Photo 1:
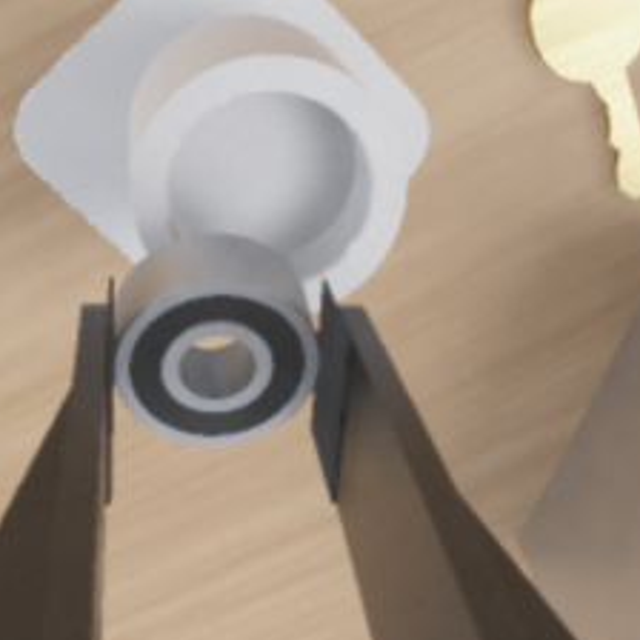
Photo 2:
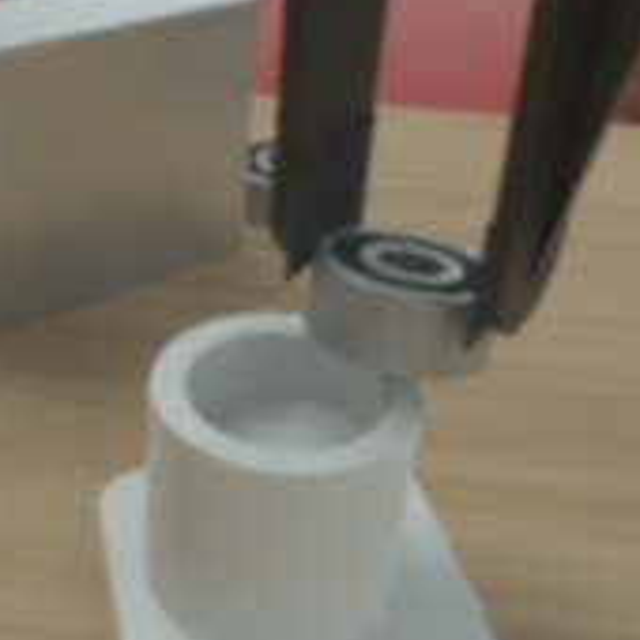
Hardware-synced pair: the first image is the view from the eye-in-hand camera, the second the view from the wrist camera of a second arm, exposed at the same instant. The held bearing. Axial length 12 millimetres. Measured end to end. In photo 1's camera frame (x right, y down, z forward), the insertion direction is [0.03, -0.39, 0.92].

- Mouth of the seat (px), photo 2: [286, 386]
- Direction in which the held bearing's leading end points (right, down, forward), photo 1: [0.01, -0.55, 0.84]
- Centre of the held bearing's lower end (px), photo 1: [210, 317]
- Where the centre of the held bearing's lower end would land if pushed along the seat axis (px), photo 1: [209, 310]
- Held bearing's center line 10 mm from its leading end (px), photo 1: [216, 359]
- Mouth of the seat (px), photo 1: [270, 192]
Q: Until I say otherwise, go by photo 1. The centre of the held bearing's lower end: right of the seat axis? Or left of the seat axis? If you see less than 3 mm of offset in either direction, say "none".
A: Left
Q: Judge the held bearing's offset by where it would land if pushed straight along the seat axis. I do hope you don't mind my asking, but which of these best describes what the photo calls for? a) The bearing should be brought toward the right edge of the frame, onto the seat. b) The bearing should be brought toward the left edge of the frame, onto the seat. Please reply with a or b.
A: a
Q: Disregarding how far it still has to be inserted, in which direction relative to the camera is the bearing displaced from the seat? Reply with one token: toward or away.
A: away
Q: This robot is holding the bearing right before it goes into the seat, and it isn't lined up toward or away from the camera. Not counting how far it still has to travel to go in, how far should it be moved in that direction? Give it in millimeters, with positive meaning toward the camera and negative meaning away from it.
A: +15 mm
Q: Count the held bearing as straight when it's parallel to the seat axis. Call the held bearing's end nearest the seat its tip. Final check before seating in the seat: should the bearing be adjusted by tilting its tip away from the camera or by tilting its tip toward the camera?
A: It should be adjusted by tilting its tip 10° away from the camera.
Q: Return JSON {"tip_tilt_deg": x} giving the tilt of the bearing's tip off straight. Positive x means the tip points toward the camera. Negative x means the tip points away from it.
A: {"tip_tilt_deg": 10}
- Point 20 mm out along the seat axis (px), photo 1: [289, 242]
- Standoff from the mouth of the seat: 3 mm
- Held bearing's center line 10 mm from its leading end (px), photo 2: [409, 275]
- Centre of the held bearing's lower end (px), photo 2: [395, 336]
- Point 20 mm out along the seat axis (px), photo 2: [298, 266]
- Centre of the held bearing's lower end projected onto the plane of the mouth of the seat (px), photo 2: [393, 351]
